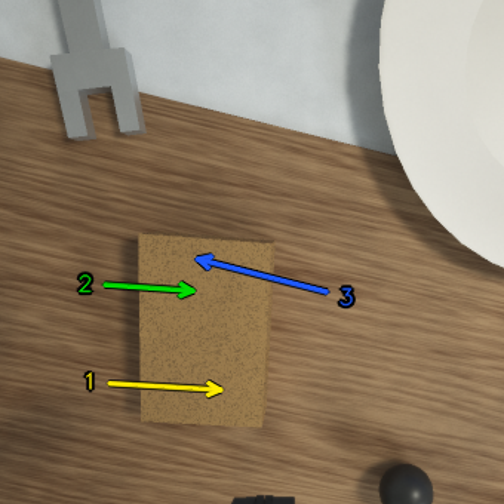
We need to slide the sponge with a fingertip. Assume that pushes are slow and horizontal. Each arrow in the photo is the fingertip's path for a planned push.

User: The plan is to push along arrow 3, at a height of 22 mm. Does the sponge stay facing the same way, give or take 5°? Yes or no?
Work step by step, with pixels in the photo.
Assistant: The push goes from (326, 291) to (198, 259).
In the photo, it goes mostly left.
The center of mass is at (209, 329). Projected to the push's height, it's at (206, 332).
The push's line passes above the center of mass.
Pushing left, above the center of mass, turns it counterclockwise.
Answer: No
